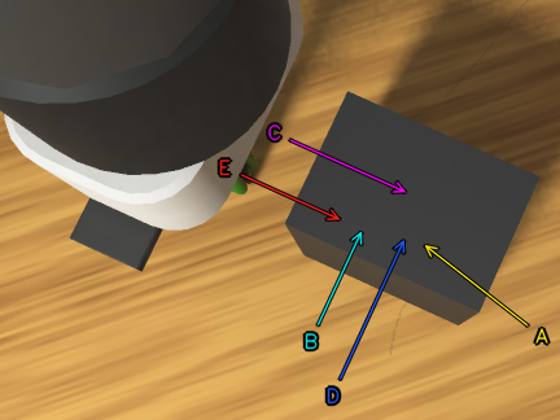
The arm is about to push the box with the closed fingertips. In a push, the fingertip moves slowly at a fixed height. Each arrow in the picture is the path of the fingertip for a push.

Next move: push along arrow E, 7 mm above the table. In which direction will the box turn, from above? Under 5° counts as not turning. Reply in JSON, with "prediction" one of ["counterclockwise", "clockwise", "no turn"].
{"prediction": "no turn"}
